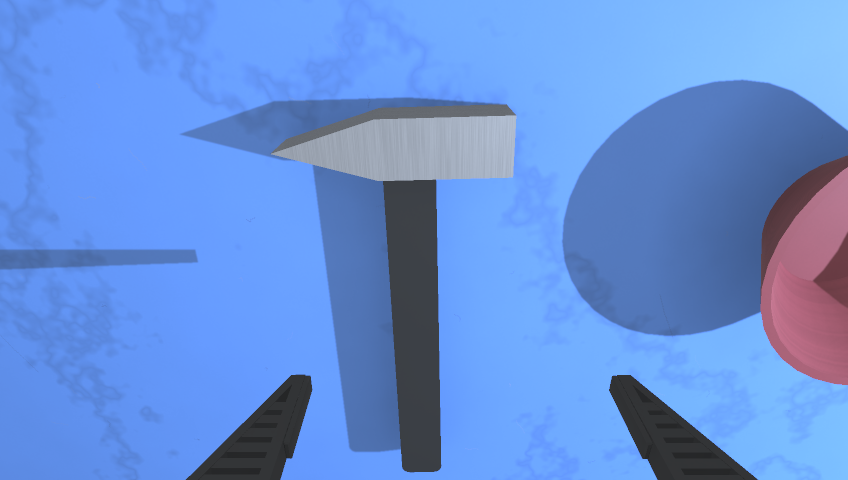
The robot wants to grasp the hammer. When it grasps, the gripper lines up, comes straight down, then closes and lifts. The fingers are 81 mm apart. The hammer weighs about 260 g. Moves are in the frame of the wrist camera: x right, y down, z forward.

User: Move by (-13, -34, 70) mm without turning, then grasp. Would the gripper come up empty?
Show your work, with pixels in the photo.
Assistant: Open fingertips: (319, 250) and (514, 250)
Their height above the table: 2 mm
Way in: clear.
The fingers overlap it by 14 mm from their tips.
Width at the pads: 18 mm
Once gripped, the pads press on it head-on.
Weight: about 260 g
Center of mass: (416, 167), 38 mm horizontally from the middle of where it's gripped
The pads can hold that.
Answer: No.
